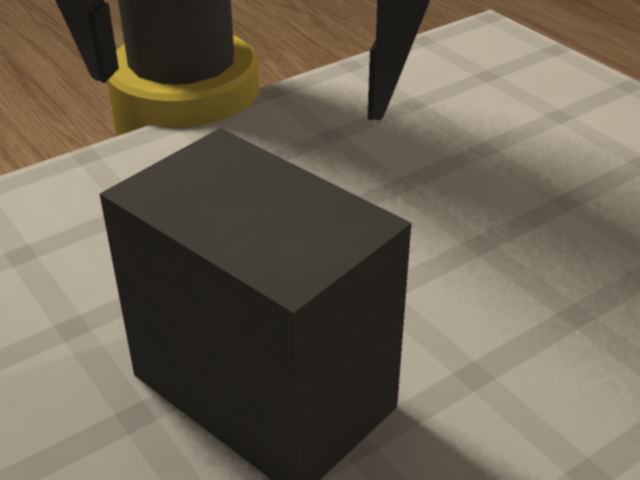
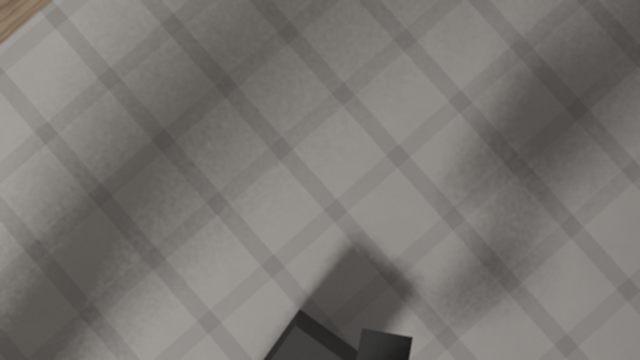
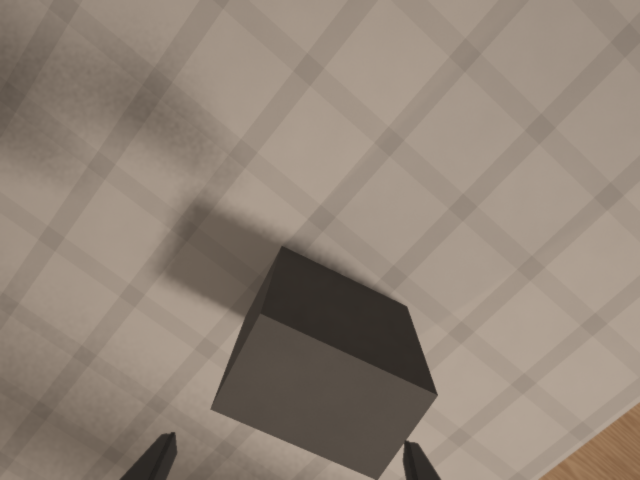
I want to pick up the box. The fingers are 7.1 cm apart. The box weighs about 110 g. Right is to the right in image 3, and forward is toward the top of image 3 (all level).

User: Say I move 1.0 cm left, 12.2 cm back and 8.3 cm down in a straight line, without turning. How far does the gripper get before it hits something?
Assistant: All the way
